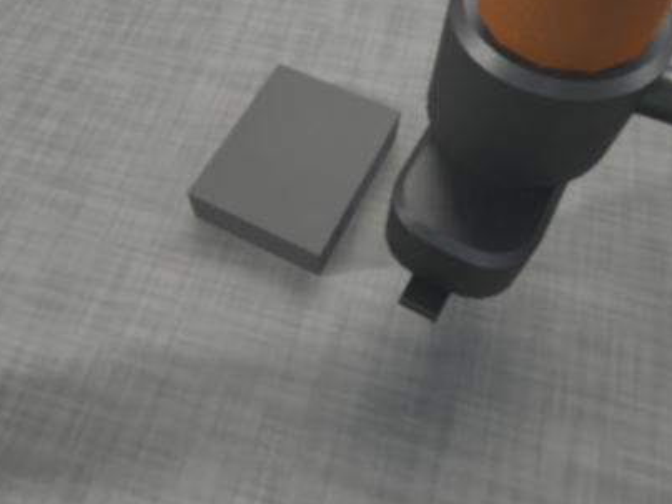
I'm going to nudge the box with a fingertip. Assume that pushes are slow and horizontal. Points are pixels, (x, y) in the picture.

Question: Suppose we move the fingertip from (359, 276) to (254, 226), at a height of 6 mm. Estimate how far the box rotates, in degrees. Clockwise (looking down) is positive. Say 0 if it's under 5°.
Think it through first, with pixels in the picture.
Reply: In the picture, it goes mostly left.
The center of mass is at (297, 164). Projected to the push's height, it's at (298, 170).
The push's line passes below the center of mass.
Pushing left, below the center of mass, turns it clockwise.
Answer: 35
